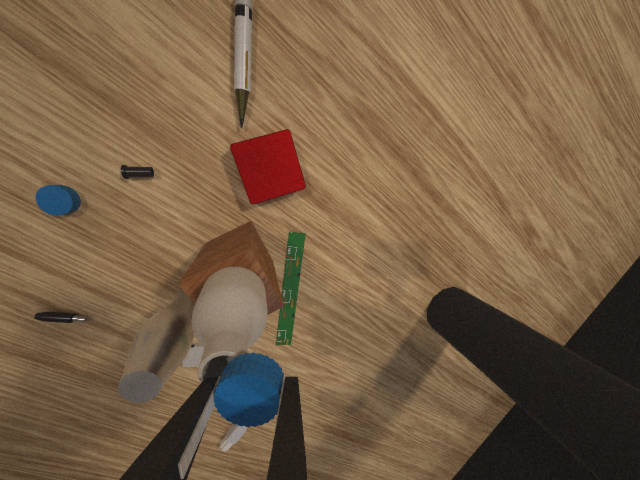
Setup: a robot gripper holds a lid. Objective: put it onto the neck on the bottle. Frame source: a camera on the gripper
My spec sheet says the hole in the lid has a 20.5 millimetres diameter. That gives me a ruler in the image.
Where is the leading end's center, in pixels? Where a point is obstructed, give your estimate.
[254, 378]
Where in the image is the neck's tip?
[222, 371]
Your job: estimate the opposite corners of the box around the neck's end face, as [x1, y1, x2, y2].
[197, 351, 246, 391]
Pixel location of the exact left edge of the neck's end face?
[197, 373]
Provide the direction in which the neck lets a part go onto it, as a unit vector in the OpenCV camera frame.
[-0.24, -0.25, 0.94]
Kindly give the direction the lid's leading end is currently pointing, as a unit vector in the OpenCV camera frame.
[-0.01, -0.27, 0.96]
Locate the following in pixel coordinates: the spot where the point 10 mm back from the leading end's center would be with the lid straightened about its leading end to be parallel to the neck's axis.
[254, 397]
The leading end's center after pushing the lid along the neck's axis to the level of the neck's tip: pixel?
[254, 370]
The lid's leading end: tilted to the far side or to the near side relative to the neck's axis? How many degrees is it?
near side, 3 deg
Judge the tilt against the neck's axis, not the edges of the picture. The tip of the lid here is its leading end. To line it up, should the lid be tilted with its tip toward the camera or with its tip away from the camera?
Tilt it 3° with its tip away from the camera.
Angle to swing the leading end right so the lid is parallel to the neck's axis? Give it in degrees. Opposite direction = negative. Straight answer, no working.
-13
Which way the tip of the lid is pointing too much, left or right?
It points too much to the right.
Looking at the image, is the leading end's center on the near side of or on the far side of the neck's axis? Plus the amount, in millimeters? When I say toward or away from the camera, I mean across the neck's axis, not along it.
far side, 0.4 mm
